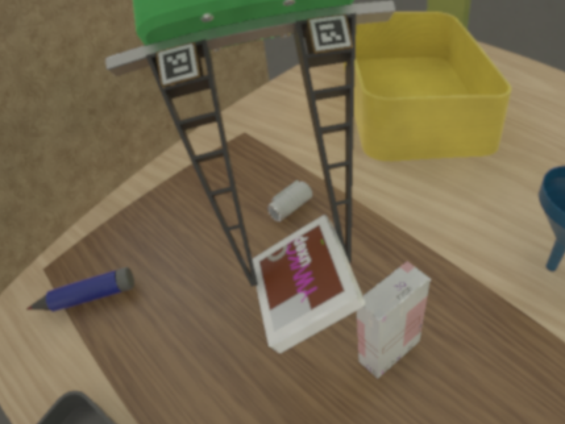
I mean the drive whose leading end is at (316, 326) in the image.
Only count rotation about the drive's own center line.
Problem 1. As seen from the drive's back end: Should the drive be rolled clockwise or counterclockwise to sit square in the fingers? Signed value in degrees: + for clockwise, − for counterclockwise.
-23
